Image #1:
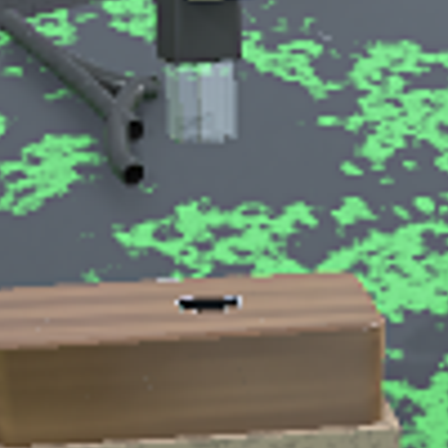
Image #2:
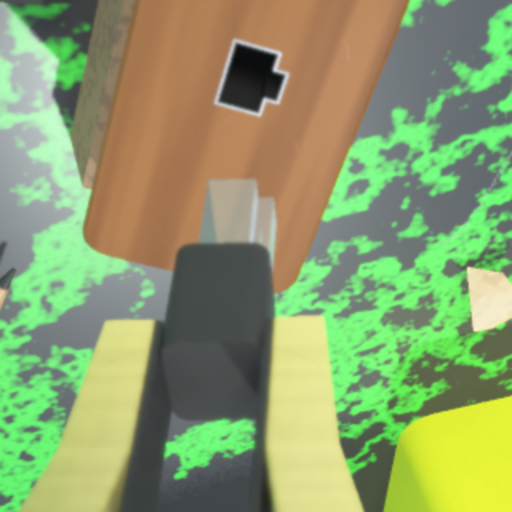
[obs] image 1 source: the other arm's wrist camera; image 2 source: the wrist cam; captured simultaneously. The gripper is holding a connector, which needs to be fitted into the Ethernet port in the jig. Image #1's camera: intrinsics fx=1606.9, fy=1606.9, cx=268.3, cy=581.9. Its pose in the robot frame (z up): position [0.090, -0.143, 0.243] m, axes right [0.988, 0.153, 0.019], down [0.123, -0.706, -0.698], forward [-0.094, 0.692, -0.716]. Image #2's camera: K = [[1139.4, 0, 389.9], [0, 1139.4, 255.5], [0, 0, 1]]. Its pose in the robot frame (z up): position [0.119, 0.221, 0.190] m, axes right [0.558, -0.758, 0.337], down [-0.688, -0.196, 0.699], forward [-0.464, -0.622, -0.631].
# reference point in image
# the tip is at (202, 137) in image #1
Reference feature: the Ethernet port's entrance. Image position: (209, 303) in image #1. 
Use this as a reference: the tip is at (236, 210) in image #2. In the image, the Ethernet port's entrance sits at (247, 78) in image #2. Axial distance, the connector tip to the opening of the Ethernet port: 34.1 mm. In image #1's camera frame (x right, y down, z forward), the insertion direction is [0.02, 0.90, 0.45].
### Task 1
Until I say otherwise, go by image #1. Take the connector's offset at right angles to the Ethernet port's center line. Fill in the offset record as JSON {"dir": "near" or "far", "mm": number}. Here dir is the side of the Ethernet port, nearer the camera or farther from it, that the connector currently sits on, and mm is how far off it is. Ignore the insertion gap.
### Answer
{"dir": "near", "mm": 1}
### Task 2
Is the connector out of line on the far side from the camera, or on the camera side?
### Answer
On the camera side, 1 mm.
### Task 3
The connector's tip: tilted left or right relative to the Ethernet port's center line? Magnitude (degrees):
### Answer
0°
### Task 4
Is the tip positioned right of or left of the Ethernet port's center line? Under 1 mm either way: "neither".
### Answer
neither
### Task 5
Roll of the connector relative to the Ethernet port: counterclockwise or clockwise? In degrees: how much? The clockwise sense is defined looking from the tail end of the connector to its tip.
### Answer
counterclockwise, 20°
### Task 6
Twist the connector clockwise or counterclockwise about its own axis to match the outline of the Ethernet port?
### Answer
clockwise
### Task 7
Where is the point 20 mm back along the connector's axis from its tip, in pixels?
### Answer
(198, 31)
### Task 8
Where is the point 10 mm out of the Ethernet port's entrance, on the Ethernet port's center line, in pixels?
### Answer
(207, 256)
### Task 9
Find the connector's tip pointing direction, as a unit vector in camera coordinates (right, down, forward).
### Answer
[0.02, 0.90, 0.45]
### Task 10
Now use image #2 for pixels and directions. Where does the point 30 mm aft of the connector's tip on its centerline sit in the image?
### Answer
(217, 364)
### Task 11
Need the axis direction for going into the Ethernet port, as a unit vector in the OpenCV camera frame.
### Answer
[-0.03, -0.66, 0.75]
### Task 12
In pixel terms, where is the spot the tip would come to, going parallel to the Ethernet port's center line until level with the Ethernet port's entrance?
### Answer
(252, 80)
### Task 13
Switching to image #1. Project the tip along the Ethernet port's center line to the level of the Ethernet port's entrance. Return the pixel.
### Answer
(208, 304)
